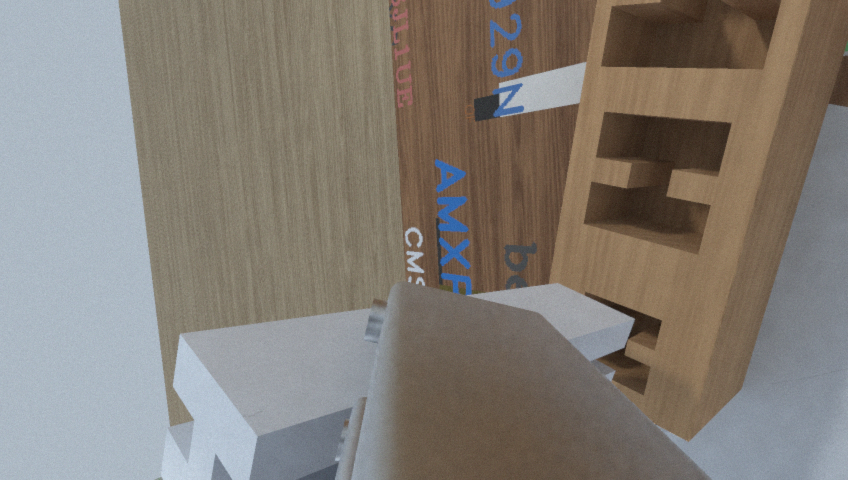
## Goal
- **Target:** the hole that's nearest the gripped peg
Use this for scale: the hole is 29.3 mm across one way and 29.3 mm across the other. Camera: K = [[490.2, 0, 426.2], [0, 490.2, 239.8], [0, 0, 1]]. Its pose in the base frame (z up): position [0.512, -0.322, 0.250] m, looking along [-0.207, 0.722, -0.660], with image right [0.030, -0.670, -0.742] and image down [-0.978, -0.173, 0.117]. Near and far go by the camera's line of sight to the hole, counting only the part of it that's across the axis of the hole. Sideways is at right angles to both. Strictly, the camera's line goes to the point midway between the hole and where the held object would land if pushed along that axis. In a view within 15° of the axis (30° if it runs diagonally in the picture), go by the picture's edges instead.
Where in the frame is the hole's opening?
(613, 341)
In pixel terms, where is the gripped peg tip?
(580, 338)
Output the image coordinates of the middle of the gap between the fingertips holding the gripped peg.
(406, 385)
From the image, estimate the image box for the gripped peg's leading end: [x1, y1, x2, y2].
[536, 284, 631, 396]
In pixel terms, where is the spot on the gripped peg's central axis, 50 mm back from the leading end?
(489, 367)
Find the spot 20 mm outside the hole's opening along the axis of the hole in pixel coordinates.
(584, 356)
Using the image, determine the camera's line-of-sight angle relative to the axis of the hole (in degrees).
33°
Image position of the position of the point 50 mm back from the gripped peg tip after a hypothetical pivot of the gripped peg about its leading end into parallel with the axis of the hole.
(478, 385)
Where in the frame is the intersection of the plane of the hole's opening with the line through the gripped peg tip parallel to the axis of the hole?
(619, 320)
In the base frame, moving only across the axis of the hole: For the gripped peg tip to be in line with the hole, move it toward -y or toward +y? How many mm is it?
+y, 1.2 mm
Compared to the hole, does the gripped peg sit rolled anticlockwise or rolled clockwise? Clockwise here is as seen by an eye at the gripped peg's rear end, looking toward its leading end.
clockwise
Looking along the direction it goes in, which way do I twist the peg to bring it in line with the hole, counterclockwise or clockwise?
Twist it 5° counterclockwise.
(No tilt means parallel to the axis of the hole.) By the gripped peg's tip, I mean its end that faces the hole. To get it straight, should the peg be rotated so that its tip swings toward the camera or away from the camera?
Toward the camera
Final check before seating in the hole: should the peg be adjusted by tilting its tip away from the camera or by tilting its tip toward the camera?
It should be adjusted by tilting its tip 7° toward the camera.
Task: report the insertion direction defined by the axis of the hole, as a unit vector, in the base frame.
[0.00, 0.00, -1.00]
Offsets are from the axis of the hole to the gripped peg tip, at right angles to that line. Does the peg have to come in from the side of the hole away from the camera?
No
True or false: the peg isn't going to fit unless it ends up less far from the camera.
False
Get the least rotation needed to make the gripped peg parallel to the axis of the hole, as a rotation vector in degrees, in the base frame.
[-3, -7, 0]
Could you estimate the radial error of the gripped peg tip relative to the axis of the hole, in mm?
8.9 mm
